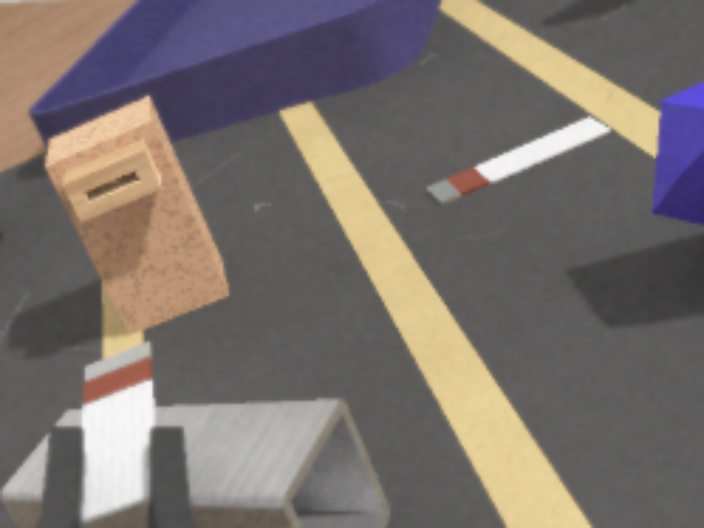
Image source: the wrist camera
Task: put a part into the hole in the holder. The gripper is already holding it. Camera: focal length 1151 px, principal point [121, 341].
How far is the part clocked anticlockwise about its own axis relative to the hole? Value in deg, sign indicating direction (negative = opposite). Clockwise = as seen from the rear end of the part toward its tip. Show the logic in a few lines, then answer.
Across its tip, its midline runs from [86, 368] to [150, 343]
Matched to the hole, that would run from [86, 368] to [150, 343]
So it's rolled about 0°
So: 0

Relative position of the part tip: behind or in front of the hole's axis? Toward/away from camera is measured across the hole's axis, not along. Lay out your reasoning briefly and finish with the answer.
Tip at [118, 356], hole at [112, 186]
Gap along the axis ≈ 69.1 mm
Pushed straight in, it lands at [119, 180]
Its miss has a component of 6.4 px toward the viewer
Scale that way ≈ 5.16 px/mm
Offset = 6.4 / 5.16 = 1.2 mm
So: In front

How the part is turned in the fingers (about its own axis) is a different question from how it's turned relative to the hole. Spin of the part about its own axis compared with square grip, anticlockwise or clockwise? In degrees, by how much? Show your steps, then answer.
Across its tip, its midline runs from [86, 368] to [150, 343]
Square in the fingers, that would run from [83, 356] to [153, 356]
So it's rolled about 24° anticlockwise
So: Anticlockwise, 24°
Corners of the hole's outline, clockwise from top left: [85, 193], [135, 171], [139, 180], [89, 201]
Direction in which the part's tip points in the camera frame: [0.01, -0.46, 0.89]
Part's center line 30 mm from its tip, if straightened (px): [117, 486]
